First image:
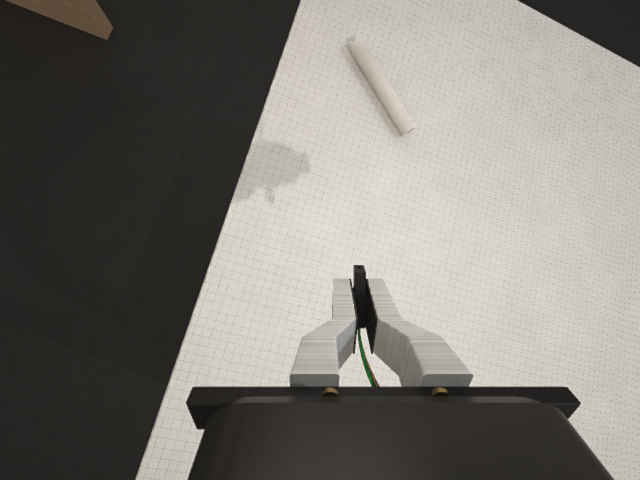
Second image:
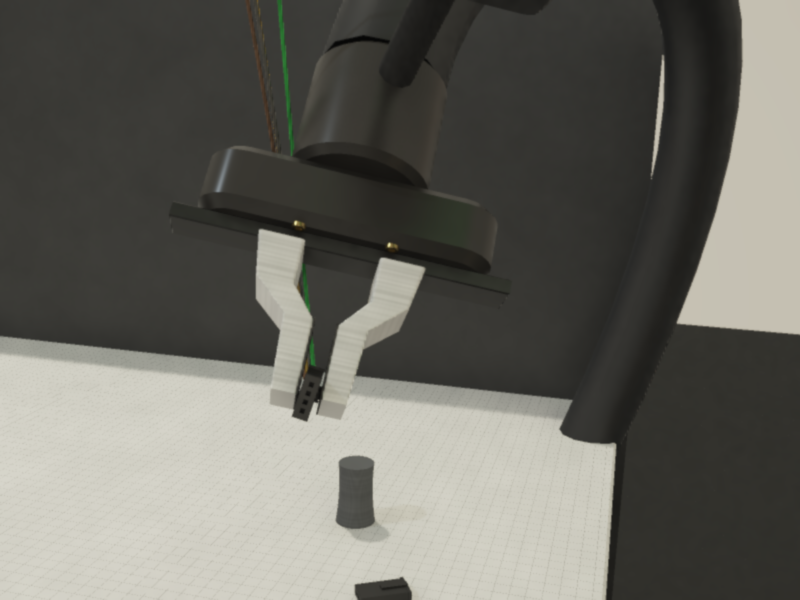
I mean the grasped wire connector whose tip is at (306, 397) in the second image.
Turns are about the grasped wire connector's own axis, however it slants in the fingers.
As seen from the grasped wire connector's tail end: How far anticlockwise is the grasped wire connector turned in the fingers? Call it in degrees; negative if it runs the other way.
6.1

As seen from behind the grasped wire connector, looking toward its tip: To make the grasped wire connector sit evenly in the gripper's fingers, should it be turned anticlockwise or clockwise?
Clockwise

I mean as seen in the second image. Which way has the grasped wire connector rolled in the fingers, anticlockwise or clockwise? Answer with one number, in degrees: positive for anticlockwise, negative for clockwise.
-6.1

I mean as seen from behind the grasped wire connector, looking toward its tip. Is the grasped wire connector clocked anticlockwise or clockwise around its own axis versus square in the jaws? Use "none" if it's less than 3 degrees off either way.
Anticlockwise
